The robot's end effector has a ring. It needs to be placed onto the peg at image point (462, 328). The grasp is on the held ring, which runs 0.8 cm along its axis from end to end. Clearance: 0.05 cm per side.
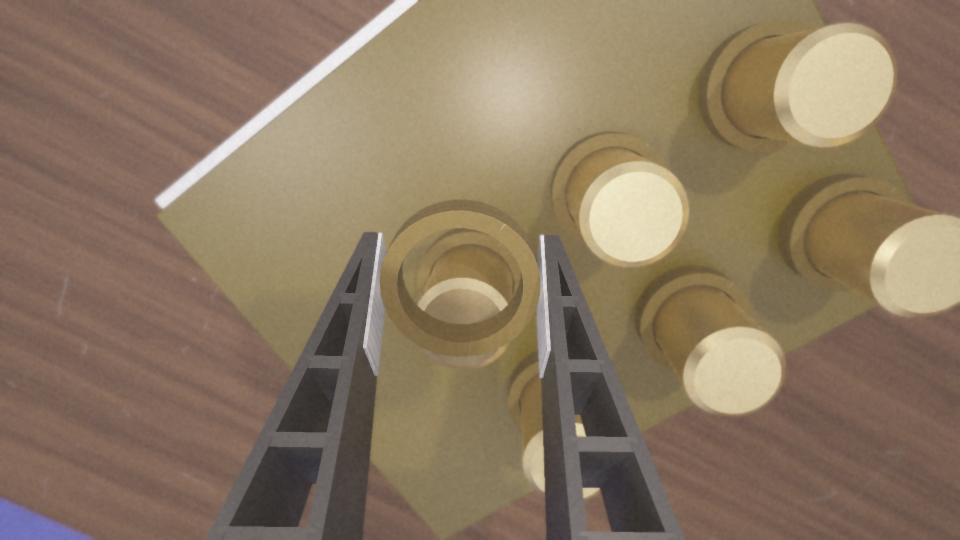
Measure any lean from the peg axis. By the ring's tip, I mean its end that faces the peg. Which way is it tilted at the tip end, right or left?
left

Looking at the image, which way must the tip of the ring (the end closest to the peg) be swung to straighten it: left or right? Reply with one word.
right

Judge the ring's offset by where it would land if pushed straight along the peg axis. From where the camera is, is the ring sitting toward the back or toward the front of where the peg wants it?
front

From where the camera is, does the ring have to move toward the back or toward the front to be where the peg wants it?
back

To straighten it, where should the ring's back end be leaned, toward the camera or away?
It should be leaned toward the camera.
